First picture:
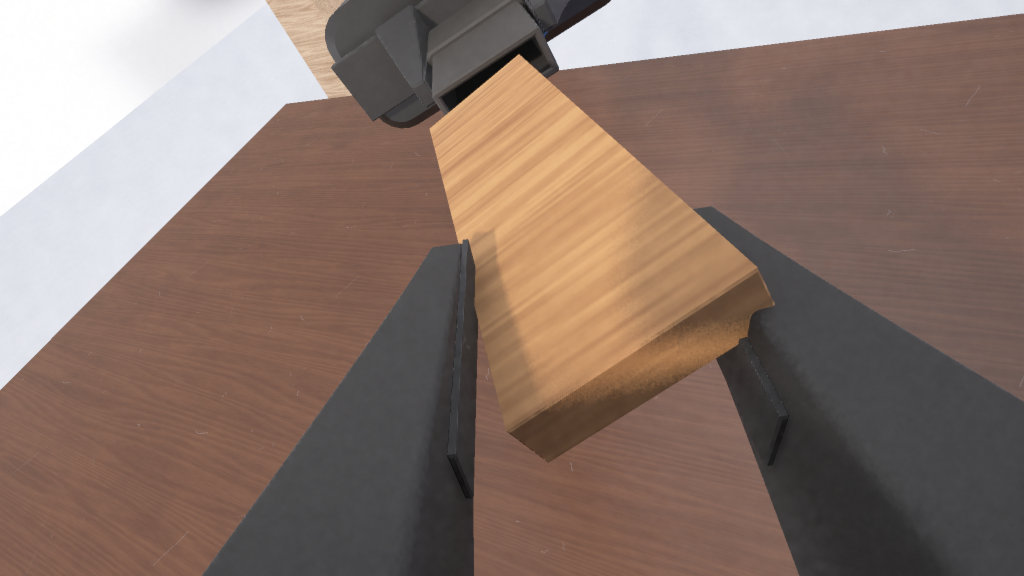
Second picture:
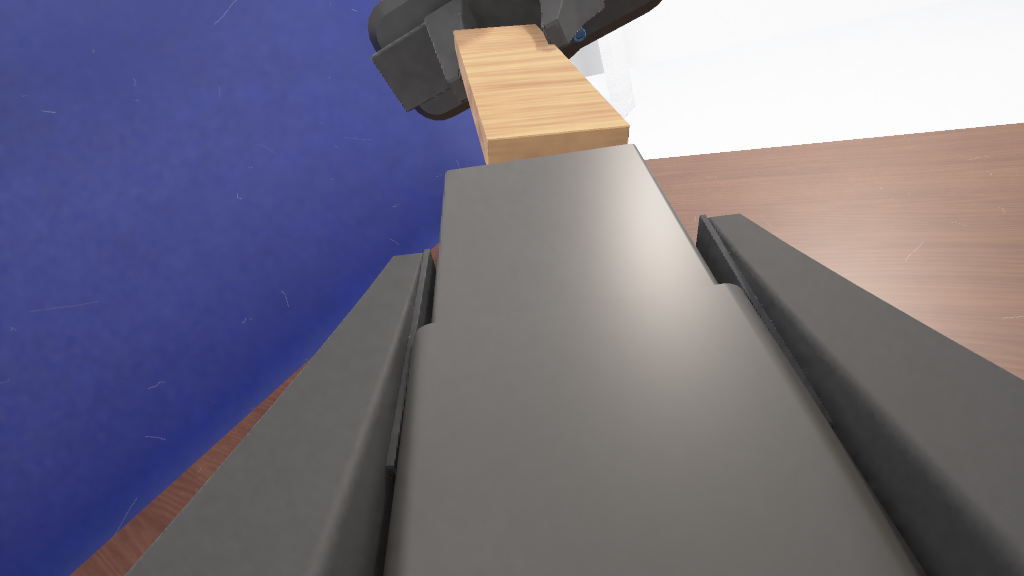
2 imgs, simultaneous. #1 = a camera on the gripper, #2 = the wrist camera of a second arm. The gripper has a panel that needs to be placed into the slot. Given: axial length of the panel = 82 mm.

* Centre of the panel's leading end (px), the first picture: [482, 104]
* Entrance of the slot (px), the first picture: [495, 83]
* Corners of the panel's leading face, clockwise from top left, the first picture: [429, 128], [518, 54], [536, 81], [449, 151]
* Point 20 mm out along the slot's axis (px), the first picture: [505, 112]
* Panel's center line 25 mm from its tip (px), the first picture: [506, 144]
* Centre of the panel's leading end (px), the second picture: [559, 151]
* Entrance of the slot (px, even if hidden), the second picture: [542, 189]
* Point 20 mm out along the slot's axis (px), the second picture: [531, 136]
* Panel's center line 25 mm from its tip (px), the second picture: [531, 103]
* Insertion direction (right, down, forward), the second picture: [0.06, 0.63, -0.77]
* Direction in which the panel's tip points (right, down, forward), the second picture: [0.16, 0.61, -0.78]
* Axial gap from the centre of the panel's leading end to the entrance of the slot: 10.4 mm
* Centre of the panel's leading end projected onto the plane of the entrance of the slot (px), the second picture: [568, 181]
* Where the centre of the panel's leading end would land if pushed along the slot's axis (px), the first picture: [479, 90]

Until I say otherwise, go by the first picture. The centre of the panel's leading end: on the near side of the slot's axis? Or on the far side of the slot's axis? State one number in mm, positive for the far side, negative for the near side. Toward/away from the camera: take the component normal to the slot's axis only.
0.4

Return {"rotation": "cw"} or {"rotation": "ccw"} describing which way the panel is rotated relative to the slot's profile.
{"rotation": "ccw"}

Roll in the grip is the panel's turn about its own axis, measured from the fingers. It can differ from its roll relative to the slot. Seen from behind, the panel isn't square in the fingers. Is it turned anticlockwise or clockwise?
anticlockwise

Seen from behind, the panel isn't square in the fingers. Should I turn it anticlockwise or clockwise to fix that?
clockwise

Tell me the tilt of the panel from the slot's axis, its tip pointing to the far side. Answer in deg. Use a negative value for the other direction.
1.1

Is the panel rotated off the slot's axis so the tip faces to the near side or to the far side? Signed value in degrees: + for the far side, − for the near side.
1.1

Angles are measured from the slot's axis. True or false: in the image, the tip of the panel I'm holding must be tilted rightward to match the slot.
True

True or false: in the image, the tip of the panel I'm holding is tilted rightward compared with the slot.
False
